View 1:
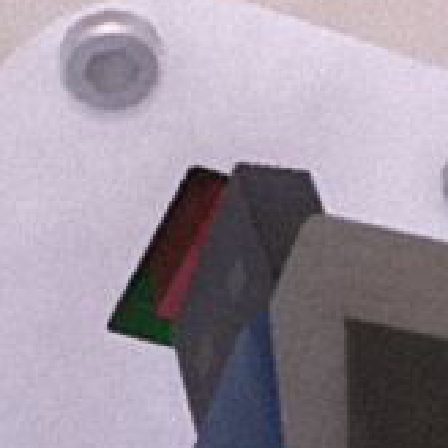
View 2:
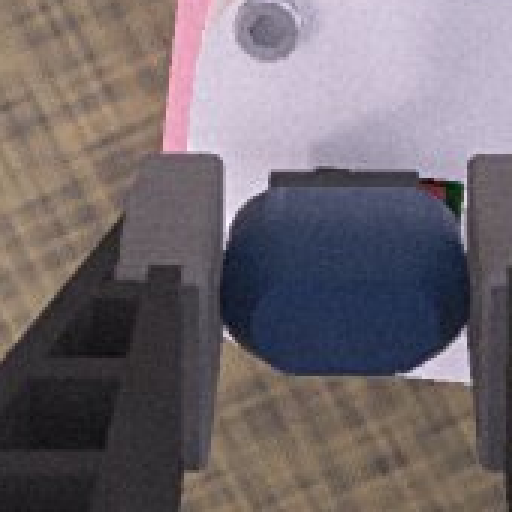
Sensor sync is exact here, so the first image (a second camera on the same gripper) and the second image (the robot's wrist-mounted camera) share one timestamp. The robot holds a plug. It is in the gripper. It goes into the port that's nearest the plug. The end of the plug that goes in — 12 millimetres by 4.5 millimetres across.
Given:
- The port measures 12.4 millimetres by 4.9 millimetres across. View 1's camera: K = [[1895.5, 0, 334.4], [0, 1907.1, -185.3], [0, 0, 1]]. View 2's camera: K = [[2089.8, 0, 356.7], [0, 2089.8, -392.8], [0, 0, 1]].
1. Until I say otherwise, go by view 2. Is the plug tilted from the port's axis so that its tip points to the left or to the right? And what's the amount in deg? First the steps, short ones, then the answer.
Tip at (343, 197)
20 mm back along its center line: (344, 280)
If it were straight, that would be at (343, 313)
The difference has a component of 2.1 px to the right
At about 14.14 px/mm, that's 2.1 / 14.14 = 0.1 mm
Its back end leans asin(0.1 / 20) = 0° that way
Final answer: 0°

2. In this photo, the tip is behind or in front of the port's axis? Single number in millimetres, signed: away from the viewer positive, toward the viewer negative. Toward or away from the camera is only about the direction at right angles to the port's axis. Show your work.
View 2: tip at (343, 197), port at (386, 202)
View 1: tip at (238, 250), port at (186, 259)
Let g be the gap along the axis, d the offset away from view 2's camera, and s the offset to the right in view 2
s ≈ -3.4 mm
In view 2 it looks -0.5 mm out along the axis: 0.4 g + 0.92 d + 0.02 s = -0.5
In view 1 it looks -0.1 mm out along the axis: 0.64 g - 0.28 d + 0.72 s = -0.1
Solving: g = 2.9 mm, d = -1.7 mm
Final answer: -1.7

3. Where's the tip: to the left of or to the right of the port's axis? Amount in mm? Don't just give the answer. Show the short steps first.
Tip at (343, 197), port at (386, 202)
Gap along the axis ≈ 2.9 mm
Pushed straight in, it lands at (343, 182)
Its miss has a component of 42.1 px to the left
Scale that way ≈ 12.24 px/mm
Offset = 42.1 / 12.24 = 3.4 mm
Final answer: left, 3.4 mm

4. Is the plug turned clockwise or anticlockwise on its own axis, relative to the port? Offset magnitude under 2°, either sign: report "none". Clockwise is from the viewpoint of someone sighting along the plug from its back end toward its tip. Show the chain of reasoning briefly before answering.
Across its tip, its midline runs from (269, 197) to (418, 197)
Matched to the port, that would run from (269, 189) to (418, 205)
So it's rolled about 6° anticlockwise
Final answer: anticlockwise

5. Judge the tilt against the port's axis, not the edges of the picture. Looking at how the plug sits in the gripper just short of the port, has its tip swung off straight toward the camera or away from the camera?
Its tip has swung 7° away from the camera.

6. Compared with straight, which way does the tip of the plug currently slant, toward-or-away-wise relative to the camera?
Away from the camera
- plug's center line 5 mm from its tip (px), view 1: (258, 313)
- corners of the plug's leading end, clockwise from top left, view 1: (234, 158), (311, 168), (241, 336), (167, 329)
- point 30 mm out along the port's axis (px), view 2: (394, 386)
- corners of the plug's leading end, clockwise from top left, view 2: (269, 169), (418, 169), (418, 225), (268, 225)
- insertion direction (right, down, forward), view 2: [-0.01, -0.13, 0.99]
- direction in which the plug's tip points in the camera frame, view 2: [-0.01, -0.01, 1.00]
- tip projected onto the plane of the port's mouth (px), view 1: (233, 216)

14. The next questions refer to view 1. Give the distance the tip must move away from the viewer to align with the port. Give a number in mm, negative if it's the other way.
+2.5

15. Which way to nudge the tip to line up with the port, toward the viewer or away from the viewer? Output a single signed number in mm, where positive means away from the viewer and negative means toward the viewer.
+2.5
